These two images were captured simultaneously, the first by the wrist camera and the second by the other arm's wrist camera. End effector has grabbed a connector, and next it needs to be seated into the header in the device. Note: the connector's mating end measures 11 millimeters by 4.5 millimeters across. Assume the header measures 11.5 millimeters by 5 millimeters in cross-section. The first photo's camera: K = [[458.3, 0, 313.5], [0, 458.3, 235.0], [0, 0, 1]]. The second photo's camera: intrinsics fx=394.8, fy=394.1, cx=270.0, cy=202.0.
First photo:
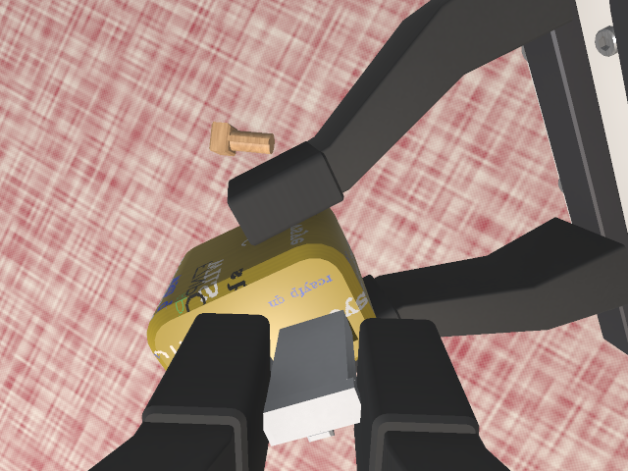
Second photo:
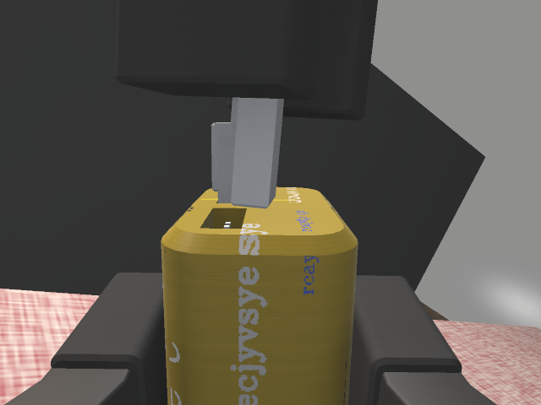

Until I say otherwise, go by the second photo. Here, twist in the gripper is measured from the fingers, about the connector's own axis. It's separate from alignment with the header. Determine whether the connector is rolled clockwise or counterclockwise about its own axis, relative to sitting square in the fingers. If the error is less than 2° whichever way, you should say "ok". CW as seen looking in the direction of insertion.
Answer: Counterclockwise
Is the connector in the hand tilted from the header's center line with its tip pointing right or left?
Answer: Left
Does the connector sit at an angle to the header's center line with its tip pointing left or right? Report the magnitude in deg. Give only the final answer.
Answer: Left, 4°
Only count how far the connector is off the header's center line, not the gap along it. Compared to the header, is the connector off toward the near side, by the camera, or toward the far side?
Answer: Toward the near side, 1 mm.
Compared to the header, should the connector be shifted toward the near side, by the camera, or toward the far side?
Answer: Toward the far side, 1 mm.
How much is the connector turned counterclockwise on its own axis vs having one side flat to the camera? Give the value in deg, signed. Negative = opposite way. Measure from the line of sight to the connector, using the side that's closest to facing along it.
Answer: -7
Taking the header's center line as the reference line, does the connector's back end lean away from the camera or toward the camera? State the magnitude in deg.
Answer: Away, 3°
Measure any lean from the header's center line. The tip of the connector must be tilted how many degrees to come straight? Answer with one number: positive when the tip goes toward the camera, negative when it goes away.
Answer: -3°
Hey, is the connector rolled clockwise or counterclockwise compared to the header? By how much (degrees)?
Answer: Clockwise, 5°
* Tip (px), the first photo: (315, 330)
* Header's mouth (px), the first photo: (322, 341)
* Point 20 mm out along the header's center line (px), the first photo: (333, 429)
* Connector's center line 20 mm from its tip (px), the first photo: (311, 414)
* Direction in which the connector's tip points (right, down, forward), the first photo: [0.03, -0.32, 0.95]
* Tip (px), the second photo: (255, 201)
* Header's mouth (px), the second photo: (225, 217)
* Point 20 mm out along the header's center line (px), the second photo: (224, 61)
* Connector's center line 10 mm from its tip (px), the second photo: (261, 124)
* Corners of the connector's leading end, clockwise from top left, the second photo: (230, 205), (244, 195), (275, 198), (268, 209)
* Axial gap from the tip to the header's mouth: 0.2 cm
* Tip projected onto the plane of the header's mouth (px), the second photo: (255, 218)
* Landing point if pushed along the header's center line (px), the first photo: (315, 322)
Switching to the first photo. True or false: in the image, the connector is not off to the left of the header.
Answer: False
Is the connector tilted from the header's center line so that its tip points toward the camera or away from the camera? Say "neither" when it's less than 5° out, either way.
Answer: neither
